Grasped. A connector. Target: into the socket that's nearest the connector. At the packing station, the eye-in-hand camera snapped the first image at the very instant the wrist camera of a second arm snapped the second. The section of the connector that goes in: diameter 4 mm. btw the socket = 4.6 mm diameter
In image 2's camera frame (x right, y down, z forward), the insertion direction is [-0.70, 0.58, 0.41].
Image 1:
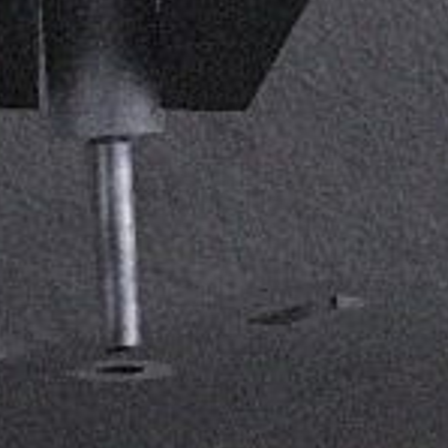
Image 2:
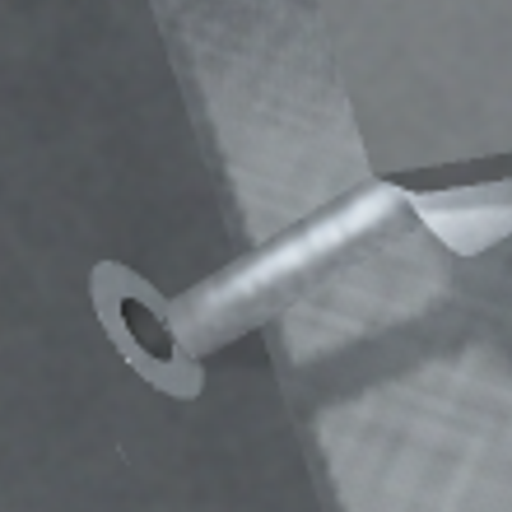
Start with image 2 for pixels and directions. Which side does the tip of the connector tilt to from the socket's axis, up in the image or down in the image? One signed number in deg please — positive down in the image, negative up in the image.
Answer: -5
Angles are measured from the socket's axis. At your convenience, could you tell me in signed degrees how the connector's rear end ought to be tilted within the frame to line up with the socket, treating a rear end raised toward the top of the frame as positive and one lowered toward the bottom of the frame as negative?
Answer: +5°
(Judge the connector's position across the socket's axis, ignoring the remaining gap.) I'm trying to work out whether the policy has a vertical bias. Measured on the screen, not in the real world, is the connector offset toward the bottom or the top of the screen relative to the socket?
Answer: Bottom
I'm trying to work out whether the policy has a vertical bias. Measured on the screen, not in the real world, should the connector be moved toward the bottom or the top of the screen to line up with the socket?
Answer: Top
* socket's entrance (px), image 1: (119, 370)
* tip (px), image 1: (119, 351)
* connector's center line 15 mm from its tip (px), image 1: (109, 173)
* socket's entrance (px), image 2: (146, 329)
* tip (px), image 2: (177, 335)
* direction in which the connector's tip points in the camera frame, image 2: [-0.76, 0.52, 0.39]
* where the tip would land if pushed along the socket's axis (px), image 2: (159, 349)
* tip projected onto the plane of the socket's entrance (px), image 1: (119, 367)
